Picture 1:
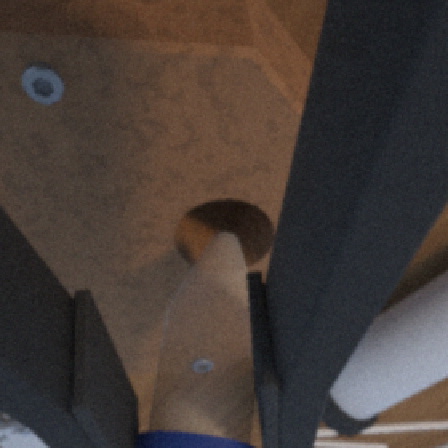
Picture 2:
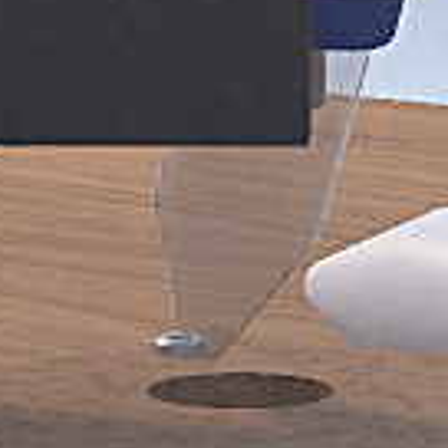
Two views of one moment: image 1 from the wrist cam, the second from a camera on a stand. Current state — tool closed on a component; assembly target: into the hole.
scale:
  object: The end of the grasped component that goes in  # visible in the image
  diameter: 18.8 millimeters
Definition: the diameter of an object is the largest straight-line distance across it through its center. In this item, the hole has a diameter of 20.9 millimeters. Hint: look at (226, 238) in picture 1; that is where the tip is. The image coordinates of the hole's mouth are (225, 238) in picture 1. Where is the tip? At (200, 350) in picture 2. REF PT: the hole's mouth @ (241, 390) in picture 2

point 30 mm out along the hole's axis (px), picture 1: (239, 359)
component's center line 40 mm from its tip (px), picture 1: (199, 435)
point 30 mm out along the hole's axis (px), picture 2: (241, 120)
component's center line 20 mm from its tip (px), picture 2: (243, 188)
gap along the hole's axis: 4.4 mm
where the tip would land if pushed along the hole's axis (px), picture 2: (200, 389)
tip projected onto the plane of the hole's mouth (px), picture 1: (224, 221)
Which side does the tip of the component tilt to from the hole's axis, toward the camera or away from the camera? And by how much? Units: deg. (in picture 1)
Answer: toward, 15.2 degrees
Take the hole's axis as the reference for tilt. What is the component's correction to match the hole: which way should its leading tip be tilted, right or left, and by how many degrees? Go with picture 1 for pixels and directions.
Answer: Left, 13.3 degrees
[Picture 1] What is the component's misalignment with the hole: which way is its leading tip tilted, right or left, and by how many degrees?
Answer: Right, 13.3 degrees
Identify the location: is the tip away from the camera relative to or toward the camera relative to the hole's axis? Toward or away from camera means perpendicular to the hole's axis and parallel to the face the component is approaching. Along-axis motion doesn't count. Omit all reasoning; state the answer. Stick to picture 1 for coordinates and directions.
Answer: toward
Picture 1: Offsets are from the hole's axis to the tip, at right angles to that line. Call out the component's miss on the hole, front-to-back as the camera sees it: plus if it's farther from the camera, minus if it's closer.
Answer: -4.6 mm
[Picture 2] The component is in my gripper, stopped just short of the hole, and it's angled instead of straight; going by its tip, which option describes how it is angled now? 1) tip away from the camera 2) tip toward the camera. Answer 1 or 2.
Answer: 1
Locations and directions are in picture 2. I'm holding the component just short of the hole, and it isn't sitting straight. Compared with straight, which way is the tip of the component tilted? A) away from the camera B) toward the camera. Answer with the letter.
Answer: A
